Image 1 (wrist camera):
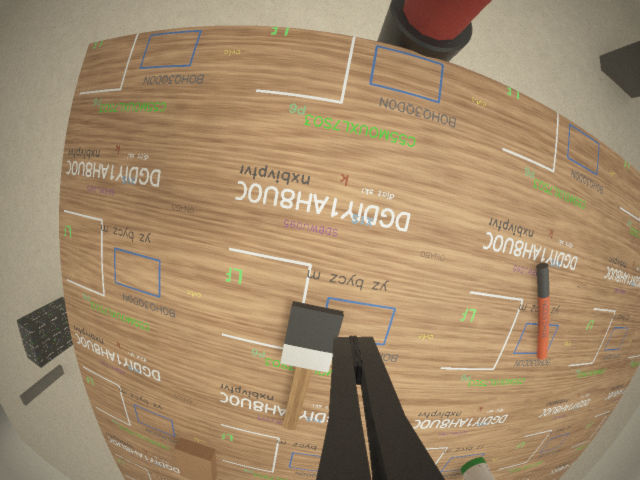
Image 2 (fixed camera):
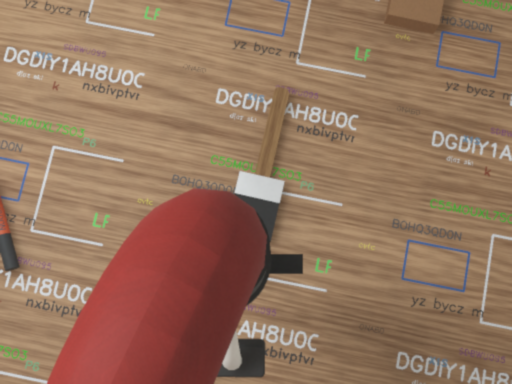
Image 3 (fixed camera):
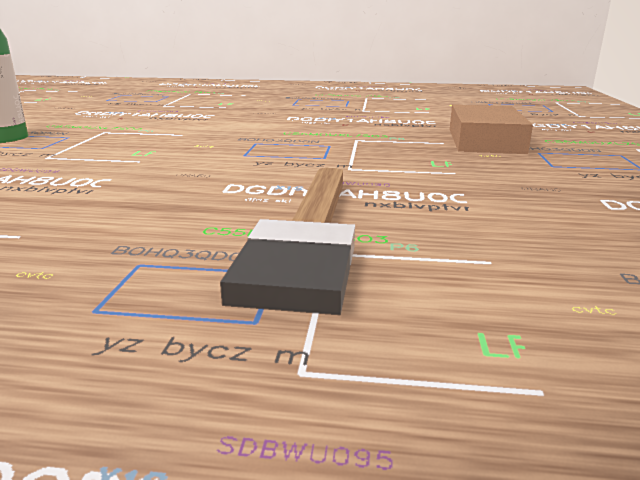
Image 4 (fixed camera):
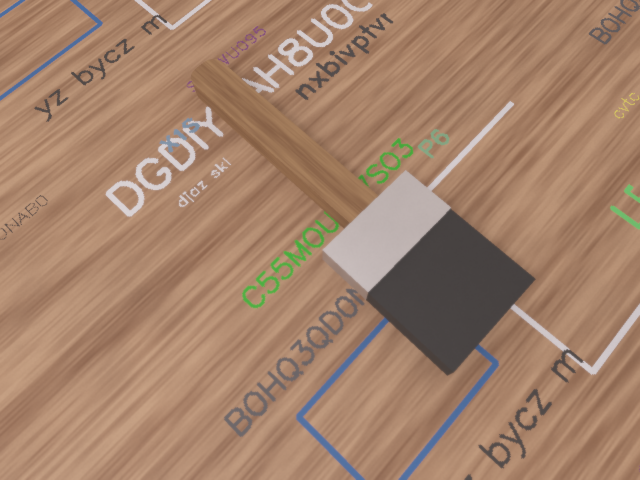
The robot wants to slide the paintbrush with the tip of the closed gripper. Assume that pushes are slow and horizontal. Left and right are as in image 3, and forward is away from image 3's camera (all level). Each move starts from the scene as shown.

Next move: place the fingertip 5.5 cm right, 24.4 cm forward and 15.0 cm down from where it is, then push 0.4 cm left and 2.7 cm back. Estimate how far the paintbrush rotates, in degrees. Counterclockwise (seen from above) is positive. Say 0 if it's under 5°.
0

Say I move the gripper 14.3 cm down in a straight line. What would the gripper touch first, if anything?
Nothing

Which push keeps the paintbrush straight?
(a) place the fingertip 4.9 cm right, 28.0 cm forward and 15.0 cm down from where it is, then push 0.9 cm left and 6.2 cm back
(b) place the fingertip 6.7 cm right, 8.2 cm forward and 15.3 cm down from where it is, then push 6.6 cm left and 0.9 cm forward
(a)

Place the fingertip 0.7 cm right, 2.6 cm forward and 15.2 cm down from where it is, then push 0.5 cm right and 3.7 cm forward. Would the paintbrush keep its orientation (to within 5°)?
Yes.

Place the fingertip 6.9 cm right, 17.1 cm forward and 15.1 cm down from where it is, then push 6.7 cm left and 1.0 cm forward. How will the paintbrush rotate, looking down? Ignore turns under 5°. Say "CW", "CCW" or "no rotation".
CCW

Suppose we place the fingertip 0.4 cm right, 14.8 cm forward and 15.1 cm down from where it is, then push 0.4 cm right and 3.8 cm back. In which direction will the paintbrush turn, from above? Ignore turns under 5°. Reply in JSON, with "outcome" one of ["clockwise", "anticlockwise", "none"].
{"outcome": "anticlockwise"}

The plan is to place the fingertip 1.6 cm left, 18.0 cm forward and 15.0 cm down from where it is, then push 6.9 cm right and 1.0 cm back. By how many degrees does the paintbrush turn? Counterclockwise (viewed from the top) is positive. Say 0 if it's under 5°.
-23

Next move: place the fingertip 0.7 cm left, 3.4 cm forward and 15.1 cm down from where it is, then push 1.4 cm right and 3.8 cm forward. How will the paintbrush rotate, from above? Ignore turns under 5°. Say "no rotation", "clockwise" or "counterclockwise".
no rotation

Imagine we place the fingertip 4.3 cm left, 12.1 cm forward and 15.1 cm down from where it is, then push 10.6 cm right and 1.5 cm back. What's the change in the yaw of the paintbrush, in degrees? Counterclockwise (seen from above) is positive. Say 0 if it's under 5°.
37

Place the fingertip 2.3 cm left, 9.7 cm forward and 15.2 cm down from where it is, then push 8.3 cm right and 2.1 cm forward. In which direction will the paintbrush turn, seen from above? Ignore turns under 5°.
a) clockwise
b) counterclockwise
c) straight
b

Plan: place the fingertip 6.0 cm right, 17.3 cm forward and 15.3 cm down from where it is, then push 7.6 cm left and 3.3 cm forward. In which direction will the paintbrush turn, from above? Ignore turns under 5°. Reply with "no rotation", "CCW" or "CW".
CCW

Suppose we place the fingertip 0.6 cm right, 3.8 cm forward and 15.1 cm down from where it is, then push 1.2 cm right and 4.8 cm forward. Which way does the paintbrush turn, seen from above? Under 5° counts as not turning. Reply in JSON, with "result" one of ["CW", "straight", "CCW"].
{"result": "straight"}
